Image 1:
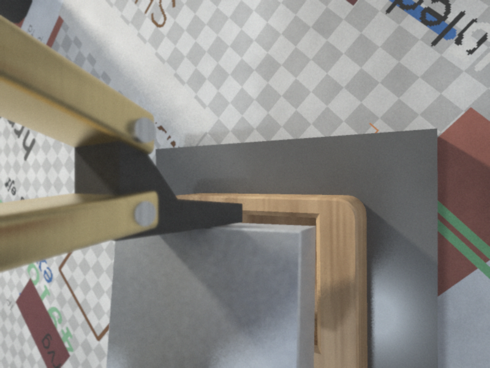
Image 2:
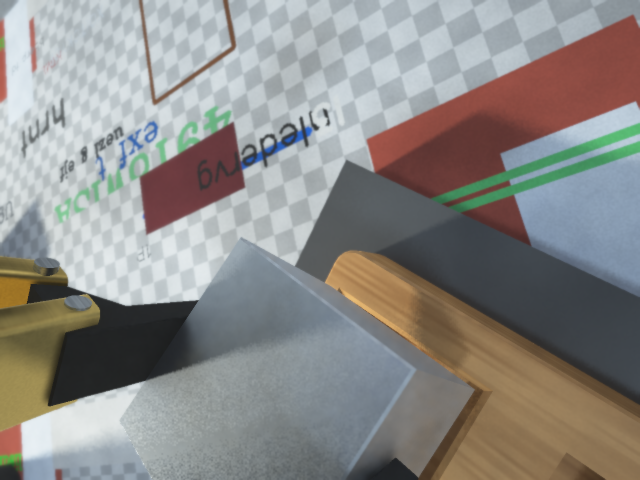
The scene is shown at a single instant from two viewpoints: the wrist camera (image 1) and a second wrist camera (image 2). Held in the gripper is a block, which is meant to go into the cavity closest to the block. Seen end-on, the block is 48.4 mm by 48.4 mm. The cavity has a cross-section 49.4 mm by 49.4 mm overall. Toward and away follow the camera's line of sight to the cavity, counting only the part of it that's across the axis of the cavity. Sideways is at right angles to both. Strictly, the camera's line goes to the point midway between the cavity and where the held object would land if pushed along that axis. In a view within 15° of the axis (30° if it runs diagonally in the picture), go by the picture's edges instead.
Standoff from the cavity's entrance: 19.5 mm
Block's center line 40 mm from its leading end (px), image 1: [199, 327]
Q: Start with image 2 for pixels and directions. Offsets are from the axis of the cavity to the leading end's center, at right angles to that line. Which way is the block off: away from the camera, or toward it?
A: toward
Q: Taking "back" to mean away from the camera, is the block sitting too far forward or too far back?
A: too far forward
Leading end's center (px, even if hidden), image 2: [344, 408]
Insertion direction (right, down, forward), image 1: [0.49, -0.03, 0.87]
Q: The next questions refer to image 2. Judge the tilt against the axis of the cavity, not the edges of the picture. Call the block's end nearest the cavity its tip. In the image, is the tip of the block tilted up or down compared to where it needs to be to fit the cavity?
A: down
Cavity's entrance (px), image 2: [366, 408]
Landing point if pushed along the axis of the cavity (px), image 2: [375, 393]
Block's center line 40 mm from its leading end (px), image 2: [248, 400]
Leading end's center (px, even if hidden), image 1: [245, 291]
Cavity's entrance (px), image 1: [257, 274]
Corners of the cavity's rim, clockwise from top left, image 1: [207, 213], [314, 218], [315, 347], [209, 321]
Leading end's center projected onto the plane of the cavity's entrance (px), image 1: [269, 276]
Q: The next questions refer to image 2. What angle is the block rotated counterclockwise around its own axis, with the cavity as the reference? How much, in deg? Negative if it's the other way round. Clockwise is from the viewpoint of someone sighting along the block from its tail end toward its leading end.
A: 0
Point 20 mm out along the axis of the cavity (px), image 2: [334, 425]
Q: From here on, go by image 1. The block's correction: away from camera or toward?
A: Away from the camera.
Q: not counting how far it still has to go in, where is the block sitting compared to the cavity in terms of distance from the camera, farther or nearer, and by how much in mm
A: nearer, 4.5 mm
